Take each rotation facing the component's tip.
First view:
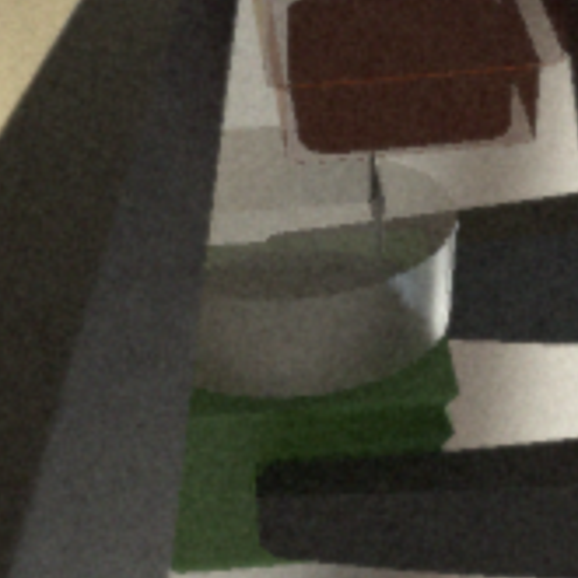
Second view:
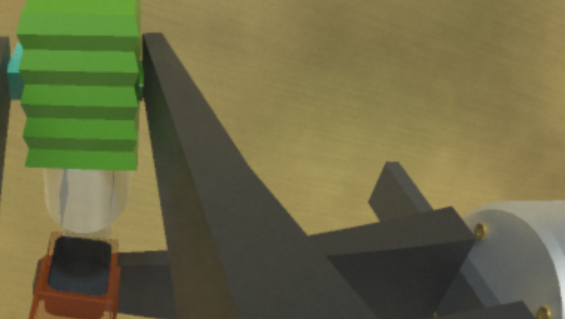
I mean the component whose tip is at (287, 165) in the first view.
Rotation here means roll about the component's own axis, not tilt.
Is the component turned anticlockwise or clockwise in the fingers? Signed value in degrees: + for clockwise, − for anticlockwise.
-6

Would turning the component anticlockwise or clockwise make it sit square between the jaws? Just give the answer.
clockwise
